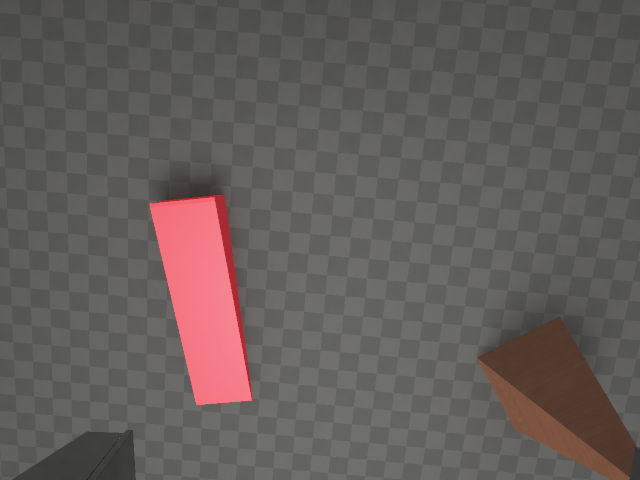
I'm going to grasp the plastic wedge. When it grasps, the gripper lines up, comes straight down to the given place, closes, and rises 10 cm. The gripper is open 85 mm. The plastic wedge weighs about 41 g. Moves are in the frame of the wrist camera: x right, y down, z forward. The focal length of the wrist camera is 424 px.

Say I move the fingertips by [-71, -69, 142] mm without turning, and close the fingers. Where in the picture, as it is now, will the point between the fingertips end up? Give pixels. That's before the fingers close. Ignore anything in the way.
[200, 184]

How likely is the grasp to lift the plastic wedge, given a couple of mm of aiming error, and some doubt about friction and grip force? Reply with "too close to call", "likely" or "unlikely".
unlikely
